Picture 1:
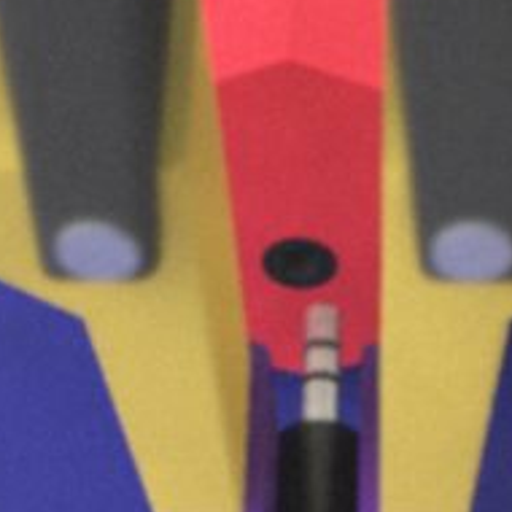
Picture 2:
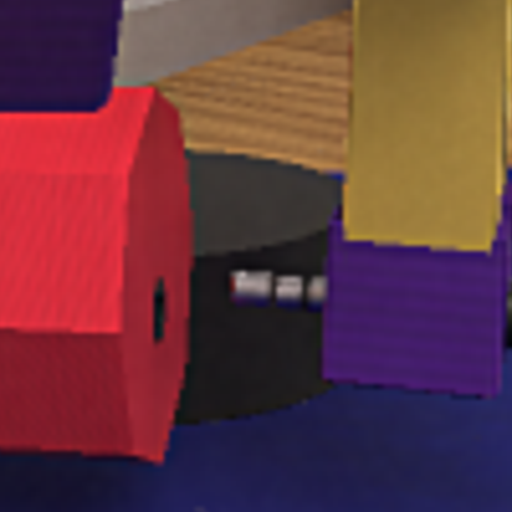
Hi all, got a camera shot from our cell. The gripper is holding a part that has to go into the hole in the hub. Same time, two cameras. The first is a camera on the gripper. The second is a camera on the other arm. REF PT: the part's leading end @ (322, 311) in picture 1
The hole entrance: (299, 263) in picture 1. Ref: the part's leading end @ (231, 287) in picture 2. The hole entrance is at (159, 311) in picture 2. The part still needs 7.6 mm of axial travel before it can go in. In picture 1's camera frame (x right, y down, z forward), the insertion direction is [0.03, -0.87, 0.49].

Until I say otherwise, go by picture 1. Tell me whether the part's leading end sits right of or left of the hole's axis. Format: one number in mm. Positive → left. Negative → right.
-2.4

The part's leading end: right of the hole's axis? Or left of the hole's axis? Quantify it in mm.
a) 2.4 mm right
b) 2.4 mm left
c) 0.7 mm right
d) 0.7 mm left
a

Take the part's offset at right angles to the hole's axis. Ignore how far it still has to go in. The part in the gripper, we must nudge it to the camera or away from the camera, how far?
Away from the camera, 2.5 mm.

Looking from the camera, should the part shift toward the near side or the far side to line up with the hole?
Far side

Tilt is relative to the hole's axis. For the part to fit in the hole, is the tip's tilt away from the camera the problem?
No

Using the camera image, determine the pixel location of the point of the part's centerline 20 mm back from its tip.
(318, 500)

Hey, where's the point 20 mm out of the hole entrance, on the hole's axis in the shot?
(288, 435)

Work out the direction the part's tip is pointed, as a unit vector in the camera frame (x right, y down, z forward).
[0.01, -0.90, 0.43]

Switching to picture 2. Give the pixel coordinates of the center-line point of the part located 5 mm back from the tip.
(277, 291)

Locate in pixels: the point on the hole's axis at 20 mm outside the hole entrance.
(342, 319)

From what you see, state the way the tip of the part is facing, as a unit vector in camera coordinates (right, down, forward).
[-0.97, -0.07, 0.25]

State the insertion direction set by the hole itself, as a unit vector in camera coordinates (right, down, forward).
[-0.96, -0.02, 0.28]

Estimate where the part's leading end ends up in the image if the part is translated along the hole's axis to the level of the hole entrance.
(163, 284)

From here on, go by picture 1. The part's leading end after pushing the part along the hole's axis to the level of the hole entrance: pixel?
(326, 247)

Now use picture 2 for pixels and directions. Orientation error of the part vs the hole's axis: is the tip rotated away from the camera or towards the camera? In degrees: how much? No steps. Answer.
Towards, 2.1°

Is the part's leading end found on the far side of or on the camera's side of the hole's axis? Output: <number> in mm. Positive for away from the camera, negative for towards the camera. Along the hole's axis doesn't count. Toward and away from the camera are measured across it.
1.9

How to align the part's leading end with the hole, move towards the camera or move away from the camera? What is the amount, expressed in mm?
Towards, 1.9 mm
